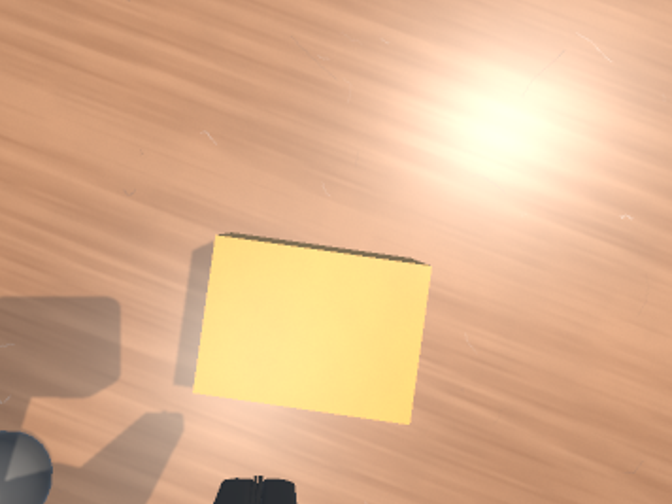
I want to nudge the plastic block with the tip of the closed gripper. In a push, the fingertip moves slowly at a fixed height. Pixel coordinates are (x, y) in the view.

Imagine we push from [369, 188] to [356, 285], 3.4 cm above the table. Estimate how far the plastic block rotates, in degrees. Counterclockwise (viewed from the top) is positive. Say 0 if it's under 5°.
-10
